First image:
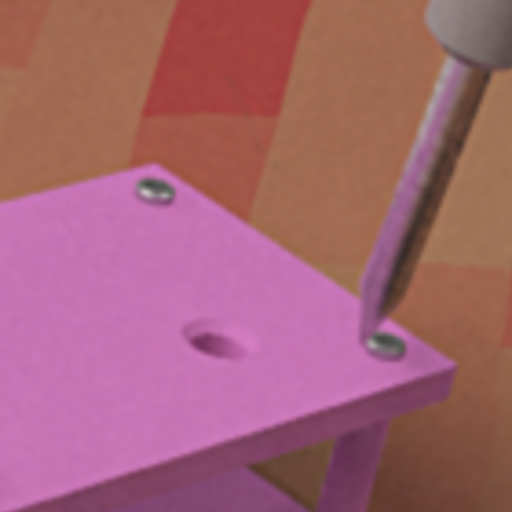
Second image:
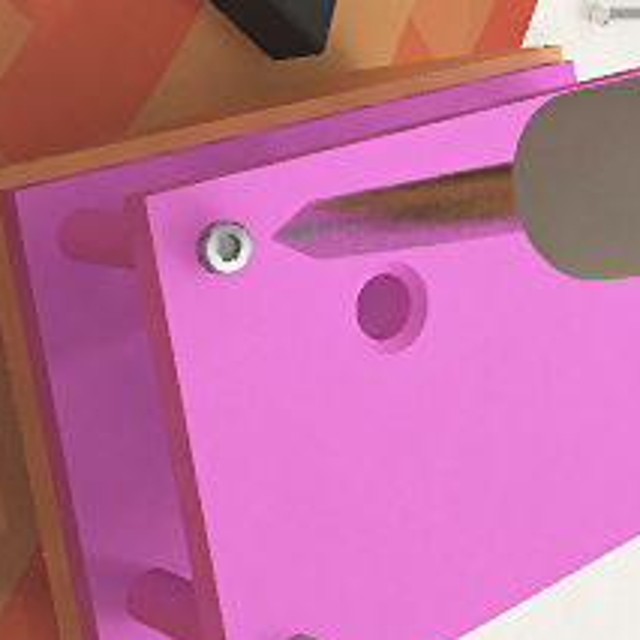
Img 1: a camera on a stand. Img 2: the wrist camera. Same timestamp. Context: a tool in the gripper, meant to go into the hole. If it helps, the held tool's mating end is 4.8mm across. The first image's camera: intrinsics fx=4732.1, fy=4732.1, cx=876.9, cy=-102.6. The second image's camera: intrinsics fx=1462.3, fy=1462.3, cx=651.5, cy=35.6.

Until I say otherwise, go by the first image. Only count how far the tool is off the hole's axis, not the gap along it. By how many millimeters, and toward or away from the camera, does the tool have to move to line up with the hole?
3 mm toward the camera.
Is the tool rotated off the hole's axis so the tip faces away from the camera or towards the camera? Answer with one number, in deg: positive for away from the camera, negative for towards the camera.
+5
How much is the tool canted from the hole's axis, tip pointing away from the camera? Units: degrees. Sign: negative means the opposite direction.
+5
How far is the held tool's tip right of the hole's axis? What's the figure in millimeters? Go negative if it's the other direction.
+14
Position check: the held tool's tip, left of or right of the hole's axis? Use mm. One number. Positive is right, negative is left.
+14
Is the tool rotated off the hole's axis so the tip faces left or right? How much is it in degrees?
left, 5°
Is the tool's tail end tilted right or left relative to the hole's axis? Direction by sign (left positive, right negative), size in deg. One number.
-5
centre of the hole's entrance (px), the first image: (220,338)
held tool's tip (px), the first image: (361,343)
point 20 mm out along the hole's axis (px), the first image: (264,167)
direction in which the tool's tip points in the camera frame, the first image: [-0.35, 0.83, 0.42]
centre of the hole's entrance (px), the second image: (390,307)
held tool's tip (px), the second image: (275,237)
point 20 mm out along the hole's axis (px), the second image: (537,326)
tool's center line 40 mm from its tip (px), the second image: (598,183)
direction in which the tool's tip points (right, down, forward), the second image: [-0.68, 0.18, 0.71]
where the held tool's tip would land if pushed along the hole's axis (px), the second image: (264,236)
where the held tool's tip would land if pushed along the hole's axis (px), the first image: (357,359)
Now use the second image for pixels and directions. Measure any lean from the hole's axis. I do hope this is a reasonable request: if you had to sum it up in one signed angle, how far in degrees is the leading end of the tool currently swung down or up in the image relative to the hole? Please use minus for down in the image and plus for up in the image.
-7°
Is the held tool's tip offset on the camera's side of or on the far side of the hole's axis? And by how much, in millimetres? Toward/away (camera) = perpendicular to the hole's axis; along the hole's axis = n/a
camera's side, 13 mm
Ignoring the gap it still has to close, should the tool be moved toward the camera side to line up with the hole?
No
